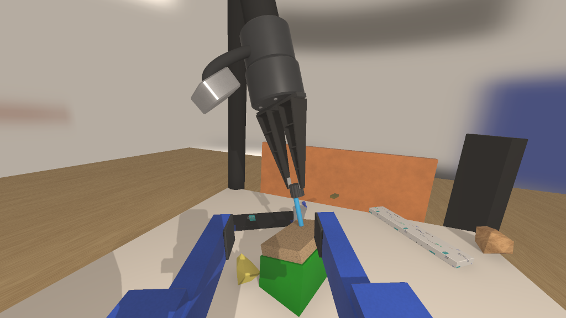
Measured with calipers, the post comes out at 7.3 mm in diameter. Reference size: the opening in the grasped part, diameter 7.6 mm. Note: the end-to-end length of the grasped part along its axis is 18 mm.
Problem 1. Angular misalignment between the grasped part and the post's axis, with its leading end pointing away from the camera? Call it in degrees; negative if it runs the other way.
1
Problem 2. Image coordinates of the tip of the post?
[295, 197]
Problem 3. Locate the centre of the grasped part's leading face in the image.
[297, 196]
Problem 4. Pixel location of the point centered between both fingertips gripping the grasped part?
[295, 188]
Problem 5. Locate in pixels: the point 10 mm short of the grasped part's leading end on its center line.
[296, 189]
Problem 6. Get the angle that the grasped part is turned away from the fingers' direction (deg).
1 deg
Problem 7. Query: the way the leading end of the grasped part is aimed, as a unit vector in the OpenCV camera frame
[0.19, 0.98, 0.02]
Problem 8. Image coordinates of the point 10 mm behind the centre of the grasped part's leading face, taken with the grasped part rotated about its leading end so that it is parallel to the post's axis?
[296, 189]
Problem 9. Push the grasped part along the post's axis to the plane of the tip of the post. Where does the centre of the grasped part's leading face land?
[298, 197]
